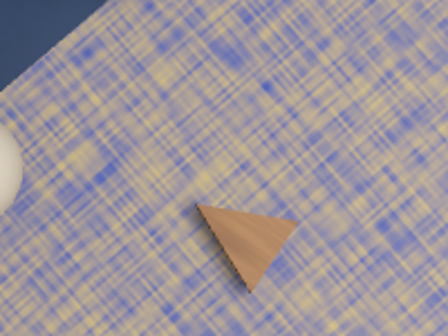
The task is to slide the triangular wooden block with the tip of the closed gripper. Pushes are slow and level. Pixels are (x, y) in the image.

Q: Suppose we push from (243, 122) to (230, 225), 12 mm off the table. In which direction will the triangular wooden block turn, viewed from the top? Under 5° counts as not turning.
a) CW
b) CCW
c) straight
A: b
